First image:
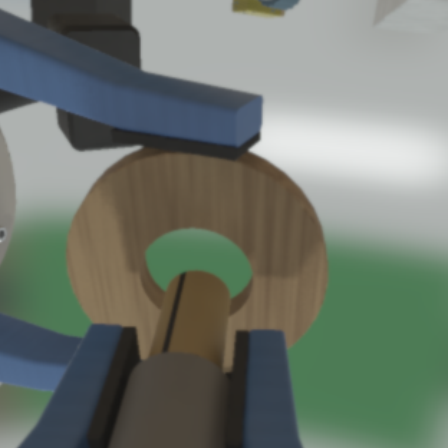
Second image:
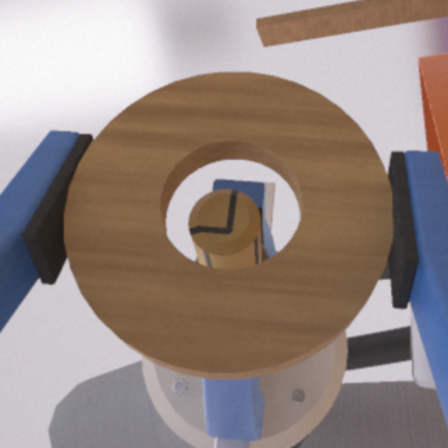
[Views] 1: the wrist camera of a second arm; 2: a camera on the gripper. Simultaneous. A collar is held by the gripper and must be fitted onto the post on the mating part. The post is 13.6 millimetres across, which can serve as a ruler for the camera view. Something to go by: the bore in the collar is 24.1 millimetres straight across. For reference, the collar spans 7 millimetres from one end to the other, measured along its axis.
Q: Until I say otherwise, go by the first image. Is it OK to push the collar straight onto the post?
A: Yes. It's lined up and straight, so guide it straight on.
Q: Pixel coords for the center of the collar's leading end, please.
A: (196,278)
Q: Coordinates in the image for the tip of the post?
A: (199,292)
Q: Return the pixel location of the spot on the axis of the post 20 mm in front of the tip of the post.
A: (208,244)
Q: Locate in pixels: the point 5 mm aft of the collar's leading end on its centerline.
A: (198,266)
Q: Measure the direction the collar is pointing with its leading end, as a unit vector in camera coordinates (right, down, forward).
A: [-0.06, 0.62, -0.79]
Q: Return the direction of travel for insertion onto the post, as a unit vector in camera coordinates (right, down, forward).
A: [-0.06, 0.61, -0.79]
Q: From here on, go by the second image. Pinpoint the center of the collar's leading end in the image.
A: (233,217)
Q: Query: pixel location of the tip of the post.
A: (223,217)
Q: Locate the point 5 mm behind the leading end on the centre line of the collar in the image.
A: (232,206)
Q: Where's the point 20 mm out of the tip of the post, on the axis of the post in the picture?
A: (215,165)
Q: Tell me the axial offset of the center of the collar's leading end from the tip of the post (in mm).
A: 2.0
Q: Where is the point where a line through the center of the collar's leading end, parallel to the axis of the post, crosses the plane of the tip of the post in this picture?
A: (234,221)
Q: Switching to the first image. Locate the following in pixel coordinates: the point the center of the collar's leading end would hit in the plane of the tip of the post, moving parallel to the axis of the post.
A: (195,284)
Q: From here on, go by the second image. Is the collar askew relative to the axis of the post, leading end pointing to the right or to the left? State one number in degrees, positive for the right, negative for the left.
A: -0.3
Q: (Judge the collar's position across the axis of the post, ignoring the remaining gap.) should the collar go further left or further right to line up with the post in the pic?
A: further left
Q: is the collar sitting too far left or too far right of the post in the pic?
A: too far right
